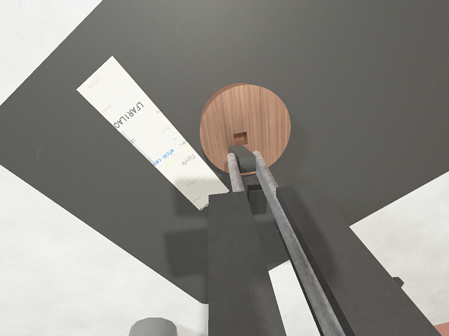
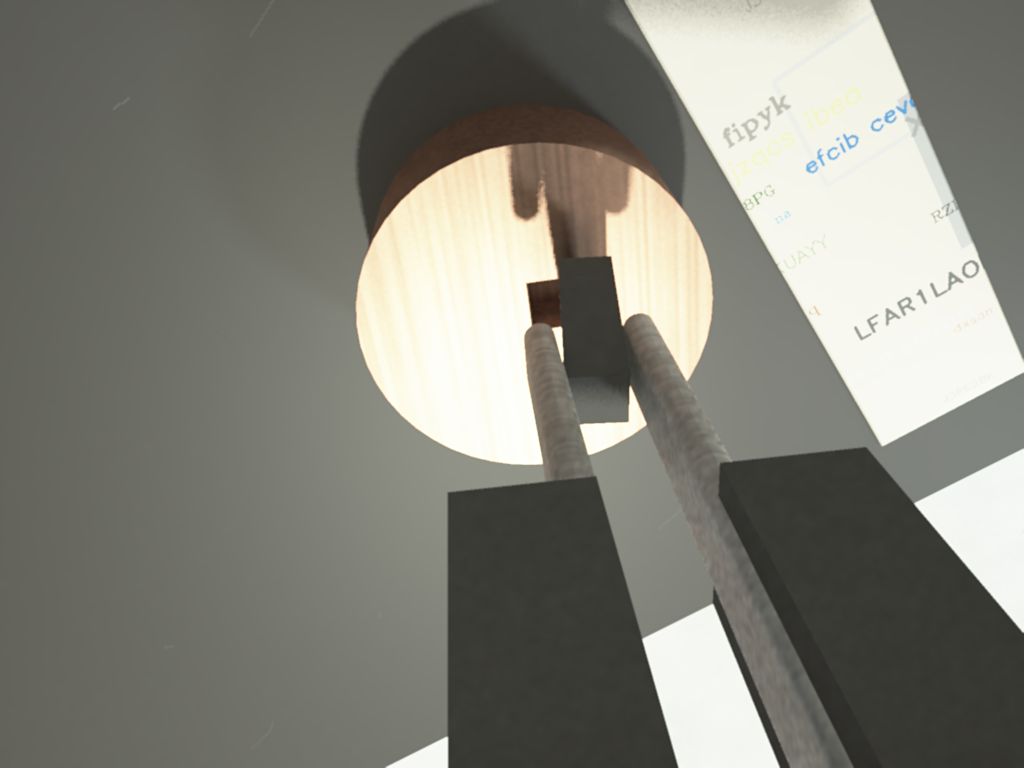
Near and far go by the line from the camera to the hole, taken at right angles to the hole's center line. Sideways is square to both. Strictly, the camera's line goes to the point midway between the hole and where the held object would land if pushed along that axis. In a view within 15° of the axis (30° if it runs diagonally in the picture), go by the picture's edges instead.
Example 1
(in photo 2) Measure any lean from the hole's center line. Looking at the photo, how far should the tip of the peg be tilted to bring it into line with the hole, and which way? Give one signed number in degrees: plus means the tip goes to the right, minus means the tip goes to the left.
-5°

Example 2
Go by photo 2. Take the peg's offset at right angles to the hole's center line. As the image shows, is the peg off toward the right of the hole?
Yes

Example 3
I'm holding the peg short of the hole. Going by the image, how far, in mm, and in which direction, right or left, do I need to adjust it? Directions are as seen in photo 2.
6.3 mm, left

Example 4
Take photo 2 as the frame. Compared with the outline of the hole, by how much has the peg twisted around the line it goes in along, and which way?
Clockwise, 3°.

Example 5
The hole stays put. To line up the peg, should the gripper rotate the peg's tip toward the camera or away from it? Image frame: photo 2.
Rotate the tip 6° away from the camera.

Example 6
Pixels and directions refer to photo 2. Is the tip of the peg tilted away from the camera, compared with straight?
No

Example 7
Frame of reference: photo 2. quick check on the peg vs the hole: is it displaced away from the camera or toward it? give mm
toward the camera, 5.9 mm

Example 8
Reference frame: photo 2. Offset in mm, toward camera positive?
5.9 mm
